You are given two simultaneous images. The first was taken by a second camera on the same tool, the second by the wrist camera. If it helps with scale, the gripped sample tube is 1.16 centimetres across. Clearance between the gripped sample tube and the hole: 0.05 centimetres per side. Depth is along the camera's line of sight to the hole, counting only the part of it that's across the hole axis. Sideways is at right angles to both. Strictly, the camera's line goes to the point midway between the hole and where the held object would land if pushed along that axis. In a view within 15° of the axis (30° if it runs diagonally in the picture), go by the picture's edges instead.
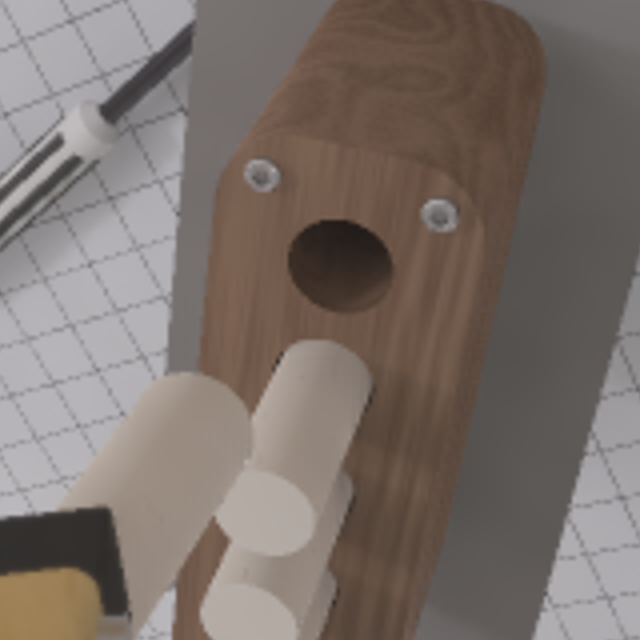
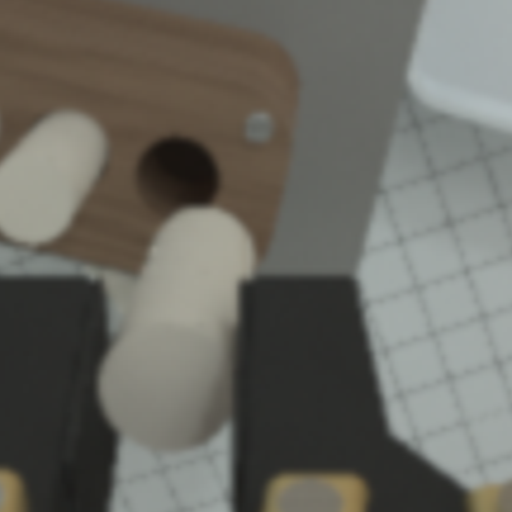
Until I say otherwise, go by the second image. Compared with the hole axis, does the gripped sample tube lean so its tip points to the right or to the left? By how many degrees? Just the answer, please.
0°
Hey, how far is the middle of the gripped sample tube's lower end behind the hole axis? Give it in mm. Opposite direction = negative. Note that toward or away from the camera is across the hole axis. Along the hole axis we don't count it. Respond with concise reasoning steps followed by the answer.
The second image: tip at [203, 254], hole at [177, 178]
The first image: tip at [200, 420], hole at [340, 267]
Let g be the gap along the axis, d the offset away from the second image's camera, and s the offset to the right in the second image
s ≈ 6.5 mm
In the second image it looks 6.9 mm out along the axis: 0.27 g + 0.96 d - 0.05 s = 6.9
In the first image it looks 18.4 mm out along the axis: 0.54 g - 0.11 d - 0.83 s = 18.4
Solving: g = 43.1 mm, d = -4.6 mm
Answer: -4.6
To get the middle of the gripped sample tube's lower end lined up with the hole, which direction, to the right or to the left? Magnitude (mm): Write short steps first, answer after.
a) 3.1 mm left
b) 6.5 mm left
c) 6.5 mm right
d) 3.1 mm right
Tip at [203, 254], hole at [177, 178]
Gap along the axis ≈ 43.0 mm
Pushed straight in, it lands at [230, 164]
Its miss has a component of 45.2 px to the right
Scale that way ≈ 6.94 px/mm
Offset = 45.2 / 6.94 = 6.5 mm
Answer: b
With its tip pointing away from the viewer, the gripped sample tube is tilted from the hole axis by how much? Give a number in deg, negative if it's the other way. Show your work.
Tip at [203, 254]
30 mm back along its center line: [183, 329]
If it were straight, that would be at [175, 349]
The difference has a component of 21.3 px toward the viewer
At about 9.7 px/mm, that's 21.3 / 9.7 = 2.2 mm
Its tail end leans asin(2.2 / 30) = 4° that way, so its tip points away from the viewer
Answer: 4
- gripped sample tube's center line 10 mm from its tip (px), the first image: [158, 480]
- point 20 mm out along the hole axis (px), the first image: [295, 360]
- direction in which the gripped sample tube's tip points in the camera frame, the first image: [0.39, -0.52, 0.76]
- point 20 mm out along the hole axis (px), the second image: [160, 216]
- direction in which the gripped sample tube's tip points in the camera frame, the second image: [0.00, -0.14, 0.99]
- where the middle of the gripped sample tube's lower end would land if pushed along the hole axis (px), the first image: [315, 206]
